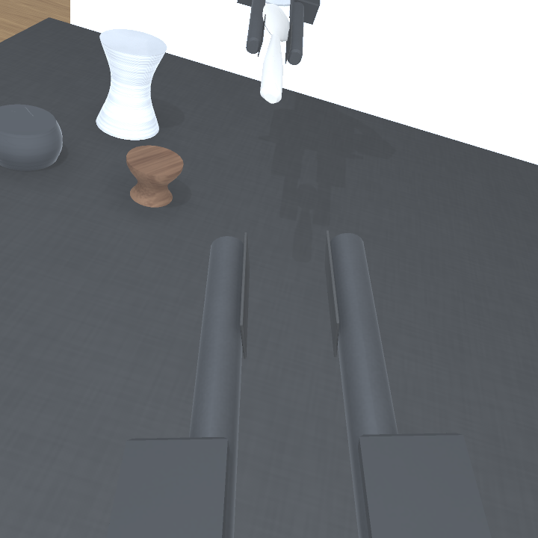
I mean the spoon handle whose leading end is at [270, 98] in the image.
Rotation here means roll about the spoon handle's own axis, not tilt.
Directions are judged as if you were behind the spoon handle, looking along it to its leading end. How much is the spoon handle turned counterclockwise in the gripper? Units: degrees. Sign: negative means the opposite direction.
22.4
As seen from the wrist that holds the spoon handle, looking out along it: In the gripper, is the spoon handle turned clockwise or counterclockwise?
counterclockwise
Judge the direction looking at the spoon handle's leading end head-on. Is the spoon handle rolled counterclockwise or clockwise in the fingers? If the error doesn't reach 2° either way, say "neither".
clockwise
